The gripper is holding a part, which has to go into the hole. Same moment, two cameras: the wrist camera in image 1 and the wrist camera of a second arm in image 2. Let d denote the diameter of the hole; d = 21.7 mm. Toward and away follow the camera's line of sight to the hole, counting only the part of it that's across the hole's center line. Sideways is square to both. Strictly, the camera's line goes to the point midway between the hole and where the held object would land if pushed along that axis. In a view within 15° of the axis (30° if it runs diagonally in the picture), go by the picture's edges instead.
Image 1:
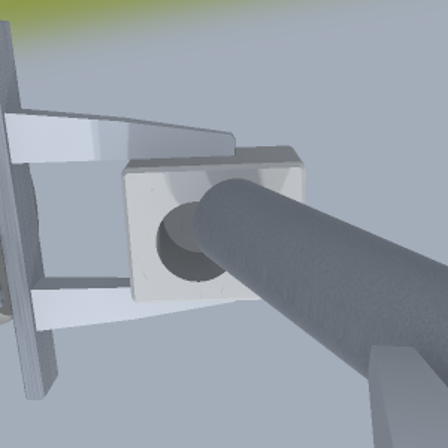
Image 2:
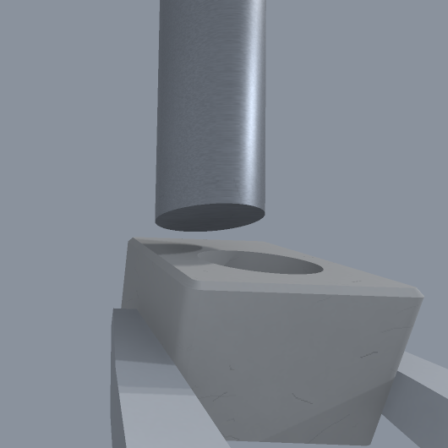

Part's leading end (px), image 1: (233, 222)
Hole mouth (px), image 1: (197, 242)
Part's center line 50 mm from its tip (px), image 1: (340, 284)
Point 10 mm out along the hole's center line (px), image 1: (196, 254)
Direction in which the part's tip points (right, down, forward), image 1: [-0.35, -0.36, 0.86]
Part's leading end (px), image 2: (207, 219)
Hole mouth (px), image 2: (256, 260)
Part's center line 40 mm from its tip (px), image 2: (209, 40)
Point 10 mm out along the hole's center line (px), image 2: (267, 208)
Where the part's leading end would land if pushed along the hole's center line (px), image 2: (201, 250)
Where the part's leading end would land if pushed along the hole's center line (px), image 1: (232, 215)

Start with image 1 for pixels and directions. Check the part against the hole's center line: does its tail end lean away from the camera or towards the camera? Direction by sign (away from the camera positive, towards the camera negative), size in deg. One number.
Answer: -1

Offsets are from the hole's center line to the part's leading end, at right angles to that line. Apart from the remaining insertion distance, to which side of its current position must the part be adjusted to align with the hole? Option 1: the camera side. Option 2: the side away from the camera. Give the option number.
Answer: 2

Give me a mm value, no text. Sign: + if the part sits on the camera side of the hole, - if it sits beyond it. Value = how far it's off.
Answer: 7.4

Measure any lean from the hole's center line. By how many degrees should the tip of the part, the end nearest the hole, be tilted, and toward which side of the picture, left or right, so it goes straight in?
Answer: 22° to the right

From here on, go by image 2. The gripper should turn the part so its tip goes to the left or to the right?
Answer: So the tip goes to the left.

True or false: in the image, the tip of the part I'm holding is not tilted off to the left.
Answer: True

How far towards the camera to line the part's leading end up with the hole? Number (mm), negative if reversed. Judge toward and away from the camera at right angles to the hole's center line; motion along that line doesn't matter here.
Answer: +5.5
